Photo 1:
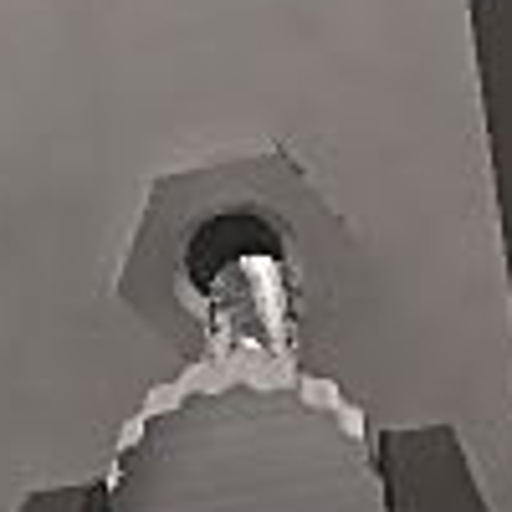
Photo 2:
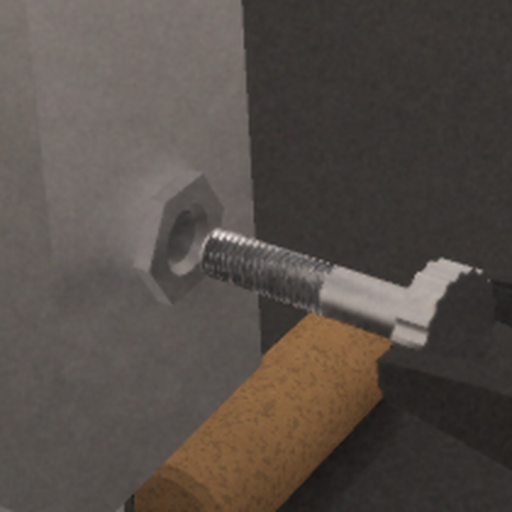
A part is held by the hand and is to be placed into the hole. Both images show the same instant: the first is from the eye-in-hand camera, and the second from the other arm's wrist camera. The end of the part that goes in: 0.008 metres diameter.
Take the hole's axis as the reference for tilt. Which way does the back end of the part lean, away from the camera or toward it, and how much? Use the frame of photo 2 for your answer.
Toward the camera, 8 degrees.
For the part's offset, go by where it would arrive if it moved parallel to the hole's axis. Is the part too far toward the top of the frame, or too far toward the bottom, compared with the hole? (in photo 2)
Too far toward the bottom
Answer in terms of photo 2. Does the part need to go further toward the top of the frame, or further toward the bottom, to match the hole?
Further toward the top
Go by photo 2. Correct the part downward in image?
No
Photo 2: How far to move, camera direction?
1.5 mm toward the camera.
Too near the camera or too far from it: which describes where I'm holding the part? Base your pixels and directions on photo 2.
Too far from it.
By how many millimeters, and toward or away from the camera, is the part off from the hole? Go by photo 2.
1.5 mm away from the camera.
